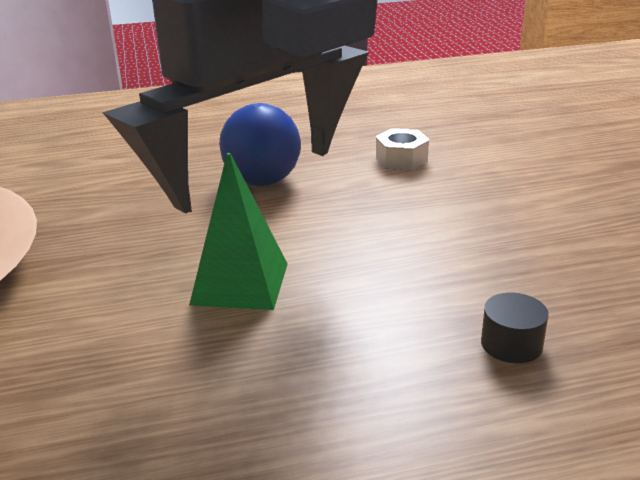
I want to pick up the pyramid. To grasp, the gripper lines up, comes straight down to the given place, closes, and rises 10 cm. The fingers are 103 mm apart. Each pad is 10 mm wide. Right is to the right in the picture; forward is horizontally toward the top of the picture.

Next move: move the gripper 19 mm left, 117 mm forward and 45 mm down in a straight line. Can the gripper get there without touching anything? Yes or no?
No
